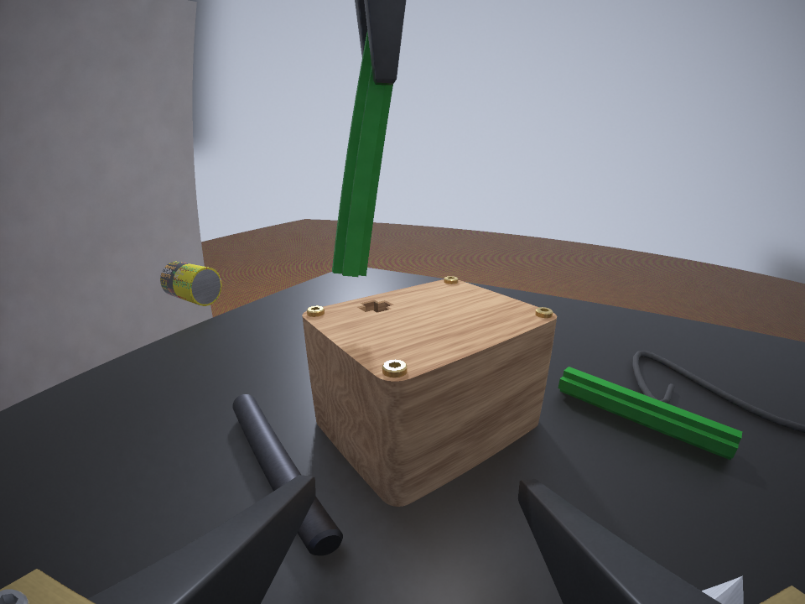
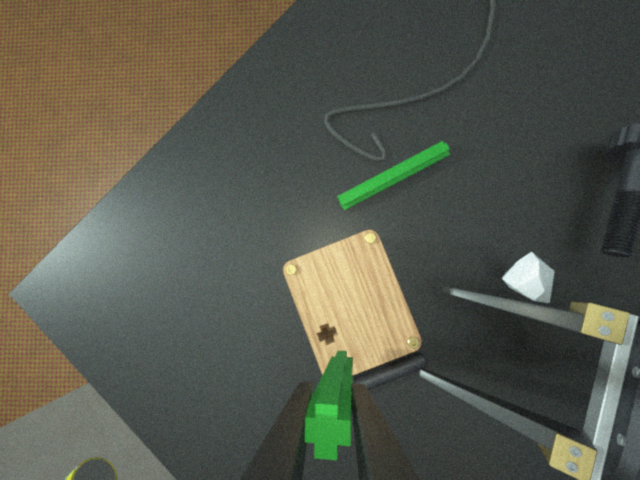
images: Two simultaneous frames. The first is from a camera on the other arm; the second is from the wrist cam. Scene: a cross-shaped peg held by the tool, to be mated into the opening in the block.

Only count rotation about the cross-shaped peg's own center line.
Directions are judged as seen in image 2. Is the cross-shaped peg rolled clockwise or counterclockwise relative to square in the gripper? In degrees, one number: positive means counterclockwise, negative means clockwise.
-0.4
